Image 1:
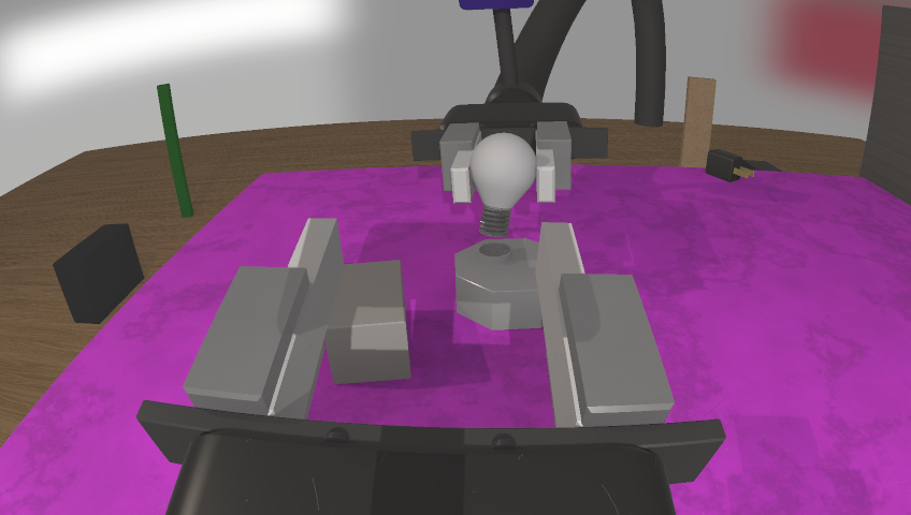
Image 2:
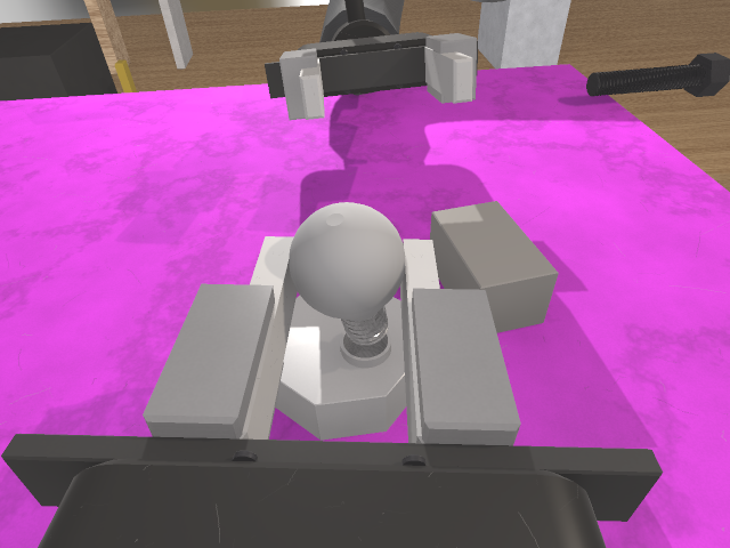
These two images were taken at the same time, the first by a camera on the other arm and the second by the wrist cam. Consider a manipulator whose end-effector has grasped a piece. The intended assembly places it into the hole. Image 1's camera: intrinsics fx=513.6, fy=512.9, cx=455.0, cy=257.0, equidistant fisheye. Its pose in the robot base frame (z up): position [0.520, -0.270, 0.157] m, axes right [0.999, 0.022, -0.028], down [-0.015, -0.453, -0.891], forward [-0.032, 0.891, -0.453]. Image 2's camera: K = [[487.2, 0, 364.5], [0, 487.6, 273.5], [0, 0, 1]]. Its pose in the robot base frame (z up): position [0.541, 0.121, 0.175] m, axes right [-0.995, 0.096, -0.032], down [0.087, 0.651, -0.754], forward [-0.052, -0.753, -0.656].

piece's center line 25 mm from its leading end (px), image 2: [355, 287]
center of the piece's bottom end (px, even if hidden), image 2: [367, 327]
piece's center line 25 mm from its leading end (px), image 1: [499, 190]
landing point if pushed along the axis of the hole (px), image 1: [493, 248]
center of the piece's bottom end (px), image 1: [493, 233]

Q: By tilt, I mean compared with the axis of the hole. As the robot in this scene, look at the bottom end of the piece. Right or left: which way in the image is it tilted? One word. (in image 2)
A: right

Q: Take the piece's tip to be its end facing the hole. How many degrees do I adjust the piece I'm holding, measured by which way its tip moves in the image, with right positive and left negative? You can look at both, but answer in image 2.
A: -8°
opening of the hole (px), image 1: [494, 249]
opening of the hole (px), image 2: [365, 340]
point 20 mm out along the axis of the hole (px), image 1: [494, 217]
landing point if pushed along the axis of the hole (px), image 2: [368, 343]
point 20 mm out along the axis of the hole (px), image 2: [363, 304]

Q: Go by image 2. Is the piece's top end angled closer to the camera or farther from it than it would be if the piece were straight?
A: It's angled closer to the camera.

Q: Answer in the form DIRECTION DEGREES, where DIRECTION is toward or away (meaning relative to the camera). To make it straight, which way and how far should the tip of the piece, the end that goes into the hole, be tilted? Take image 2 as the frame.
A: toward 9
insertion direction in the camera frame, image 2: [0.03, 0.75, 0.66]
